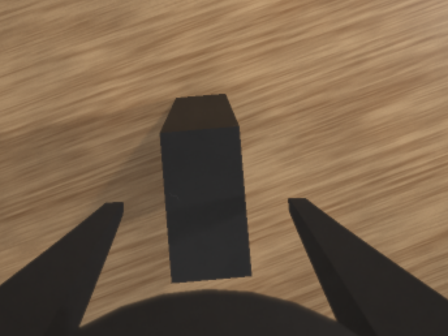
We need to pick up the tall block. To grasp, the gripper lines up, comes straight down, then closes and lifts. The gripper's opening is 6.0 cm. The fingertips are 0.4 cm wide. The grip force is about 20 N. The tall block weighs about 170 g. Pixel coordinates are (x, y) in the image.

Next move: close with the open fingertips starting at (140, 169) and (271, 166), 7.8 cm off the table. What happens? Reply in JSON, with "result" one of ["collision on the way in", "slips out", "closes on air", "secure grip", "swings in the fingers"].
{"result": "secure grip"}
